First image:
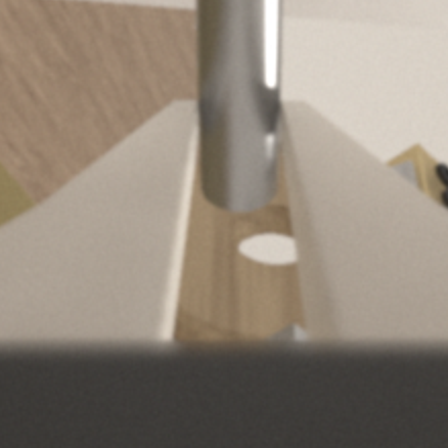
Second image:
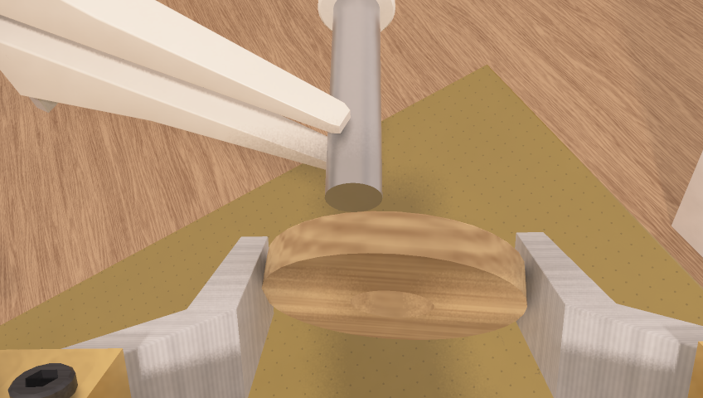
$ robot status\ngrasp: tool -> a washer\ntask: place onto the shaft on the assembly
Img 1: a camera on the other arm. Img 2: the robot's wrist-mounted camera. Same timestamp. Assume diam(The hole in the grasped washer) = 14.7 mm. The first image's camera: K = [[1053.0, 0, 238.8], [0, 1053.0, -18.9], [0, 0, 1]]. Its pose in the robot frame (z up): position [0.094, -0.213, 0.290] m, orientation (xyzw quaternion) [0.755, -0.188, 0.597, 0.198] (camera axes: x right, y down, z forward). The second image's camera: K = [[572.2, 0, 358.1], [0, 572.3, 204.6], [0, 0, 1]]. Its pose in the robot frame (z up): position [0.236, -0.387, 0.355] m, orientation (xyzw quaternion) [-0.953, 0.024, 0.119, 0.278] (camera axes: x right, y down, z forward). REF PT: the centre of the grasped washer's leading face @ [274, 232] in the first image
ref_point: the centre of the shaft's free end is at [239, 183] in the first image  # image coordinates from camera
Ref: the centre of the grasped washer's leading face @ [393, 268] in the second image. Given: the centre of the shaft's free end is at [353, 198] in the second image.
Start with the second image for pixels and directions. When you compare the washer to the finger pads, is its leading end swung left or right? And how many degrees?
5° right
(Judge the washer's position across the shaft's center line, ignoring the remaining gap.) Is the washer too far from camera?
No
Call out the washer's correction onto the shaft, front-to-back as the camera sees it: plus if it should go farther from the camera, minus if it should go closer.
+5.9 mm
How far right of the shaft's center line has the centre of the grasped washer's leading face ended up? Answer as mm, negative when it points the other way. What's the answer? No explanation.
7.8
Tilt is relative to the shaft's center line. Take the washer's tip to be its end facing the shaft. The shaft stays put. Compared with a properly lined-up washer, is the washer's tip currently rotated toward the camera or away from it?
The tip is rotated 2° toward the camera.
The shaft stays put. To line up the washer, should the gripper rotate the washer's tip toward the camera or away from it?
Rotate the tip 2° away from the camera.
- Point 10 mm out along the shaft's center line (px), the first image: [239, 231]
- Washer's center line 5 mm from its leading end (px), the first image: [273, 255]
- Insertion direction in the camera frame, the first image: [0.00, -0.85, -0.53]
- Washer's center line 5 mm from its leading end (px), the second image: [392, 294]
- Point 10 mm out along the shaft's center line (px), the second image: [352, 241]
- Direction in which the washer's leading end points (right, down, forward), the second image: [0.08, -0.88, 0.46]
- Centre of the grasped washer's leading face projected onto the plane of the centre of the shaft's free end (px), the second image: [392, 182]
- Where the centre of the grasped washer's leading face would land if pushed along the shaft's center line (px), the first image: [276, 149]
